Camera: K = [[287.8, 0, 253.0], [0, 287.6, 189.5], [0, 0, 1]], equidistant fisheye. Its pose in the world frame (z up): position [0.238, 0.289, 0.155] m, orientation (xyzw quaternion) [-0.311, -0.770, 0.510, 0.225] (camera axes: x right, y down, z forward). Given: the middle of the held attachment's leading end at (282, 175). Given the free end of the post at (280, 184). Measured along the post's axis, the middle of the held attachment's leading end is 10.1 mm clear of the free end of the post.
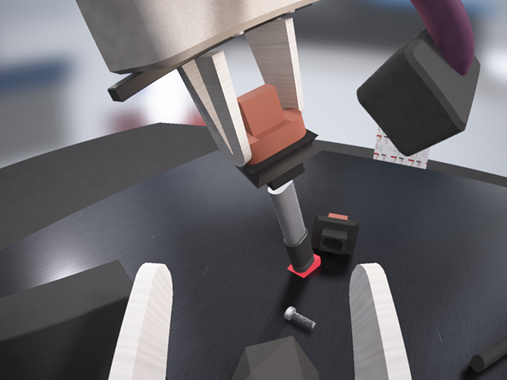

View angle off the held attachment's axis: 53.3°
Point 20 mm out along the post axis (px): (272, 159)
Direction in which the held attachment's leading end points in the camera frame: [0.32, 0.73, 0.61]
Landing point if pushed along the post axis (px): (286, 187)

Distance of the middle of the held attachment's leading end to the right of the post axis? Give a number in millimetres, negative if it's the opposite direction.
3.2

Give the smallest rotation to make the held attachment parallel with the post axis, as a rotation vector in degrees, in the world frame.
[-2, 0, 1]

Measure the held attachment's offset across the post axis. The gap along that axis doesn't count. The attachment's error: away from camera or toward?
Toward the camera.

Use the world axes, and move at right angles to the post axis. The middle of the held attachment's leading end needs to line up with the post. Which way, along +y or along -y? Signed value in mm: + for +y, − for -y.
-5.5

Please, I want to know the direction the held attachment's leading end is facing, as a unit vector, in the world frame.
[-0.44, 0.04, -0.90]

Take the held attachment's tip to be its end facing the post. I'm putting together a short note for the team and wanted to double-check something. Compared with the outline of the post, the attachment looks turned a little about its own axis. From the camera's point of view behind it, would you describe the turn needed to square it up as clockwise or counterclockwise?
Counterclockwise

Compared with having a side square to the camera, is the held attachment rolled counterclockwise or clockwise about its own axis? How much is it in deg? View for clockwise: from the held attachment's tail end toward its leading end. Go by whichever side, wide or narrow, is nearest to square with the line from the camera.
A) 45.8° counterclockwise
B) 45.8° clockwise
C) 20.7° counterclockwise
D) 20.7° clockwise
C

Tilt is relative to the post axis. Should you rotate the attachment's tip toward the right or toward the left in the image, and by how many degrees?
Toward the left, 1.7°

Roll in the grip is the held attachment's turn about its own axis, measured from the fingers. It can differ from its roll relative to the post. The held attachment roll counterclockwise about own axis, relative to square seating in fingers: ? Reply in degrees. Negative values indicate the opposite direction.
-19.8
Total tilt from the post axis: 2.4°
